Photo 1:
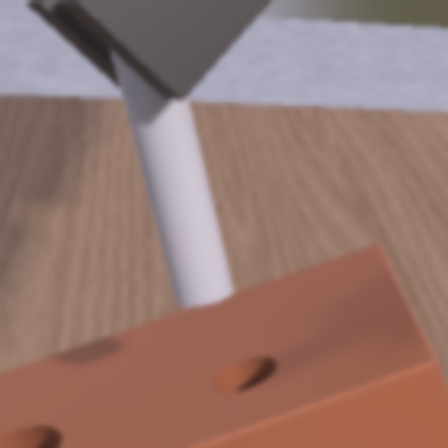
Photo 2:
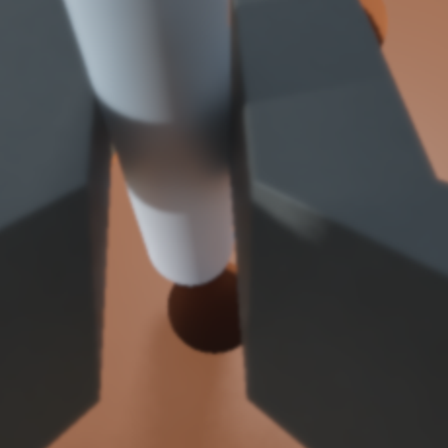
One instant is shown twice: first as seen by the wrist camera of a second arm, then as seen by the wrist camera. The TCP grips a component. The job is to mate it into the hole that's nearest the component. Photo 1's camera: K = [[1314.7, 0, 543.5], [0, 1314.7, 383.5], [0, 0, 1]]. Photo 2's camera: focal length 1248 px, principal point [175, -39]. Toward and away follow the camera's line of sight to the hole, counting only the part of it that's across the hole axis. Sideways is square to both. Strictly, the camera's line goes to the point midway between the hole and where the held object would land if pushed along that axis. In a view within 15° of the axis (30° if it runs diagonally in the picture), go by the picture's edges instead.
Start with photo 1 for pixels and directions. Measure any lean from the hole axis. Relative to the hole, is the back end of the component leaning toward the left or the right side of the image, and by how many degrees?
Toward the right side, 8 degrees
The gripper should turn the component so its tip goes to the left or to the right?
So the tip goes to the right.
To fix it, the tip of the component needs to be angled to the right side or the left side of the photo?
It needs to be angled to the right side.
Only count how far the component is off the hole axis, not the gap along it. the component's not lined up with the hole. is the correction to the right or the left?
to the right
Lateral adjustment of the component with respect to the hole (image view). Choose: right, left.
Right
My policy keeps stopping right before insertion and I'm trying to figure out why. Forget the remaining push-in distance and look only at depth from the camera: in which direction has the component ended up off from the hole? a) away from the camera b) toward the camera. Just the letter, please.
b
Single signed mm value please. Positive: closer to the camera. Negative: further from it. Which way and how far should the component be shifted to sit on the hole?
-2
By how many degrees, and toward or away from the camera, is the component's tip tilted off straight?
4 degrees, toward the camera.
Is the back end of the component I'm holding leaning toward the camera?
No.
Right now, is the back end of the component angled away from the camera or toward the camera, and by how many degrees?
Away from the camera, 4 degrees
